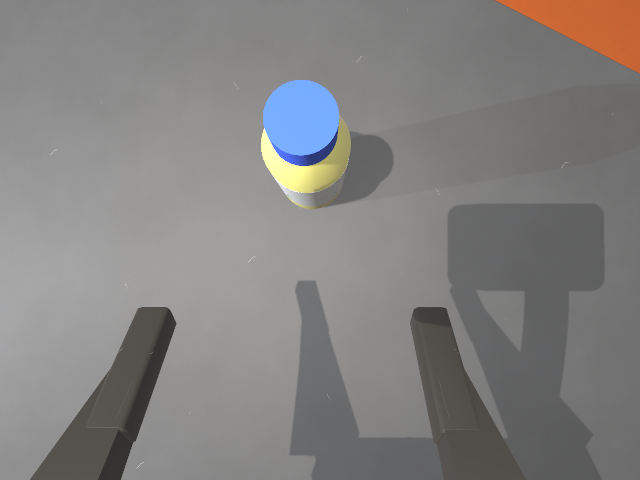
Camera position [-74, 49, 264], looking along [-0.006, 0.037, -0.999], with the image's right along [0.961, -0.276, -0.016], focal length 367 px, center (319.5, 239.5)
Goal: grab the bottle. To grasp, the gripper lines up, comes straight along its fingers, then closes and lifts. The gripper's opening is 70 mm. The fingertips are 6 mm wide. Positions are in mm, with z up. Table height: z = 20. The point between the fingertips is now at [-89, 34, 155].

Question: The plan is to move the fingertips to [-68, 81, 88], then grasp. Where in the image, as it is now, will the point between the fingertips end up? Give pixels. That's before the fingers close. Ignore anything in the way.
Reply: [320, 186]

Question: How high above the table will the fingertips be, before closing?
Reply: 68 mm

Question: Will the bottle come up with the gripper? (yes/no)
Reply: no

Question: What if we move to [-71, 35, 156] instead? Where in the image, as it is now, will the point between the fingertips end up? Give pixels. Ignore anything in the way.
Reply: [350, 295]

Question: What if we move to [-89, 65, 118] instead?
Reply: [279, 223]

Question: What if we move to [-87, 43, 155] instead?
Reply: [290, 284]

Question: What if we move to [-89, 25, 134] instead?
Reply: [304, 330]
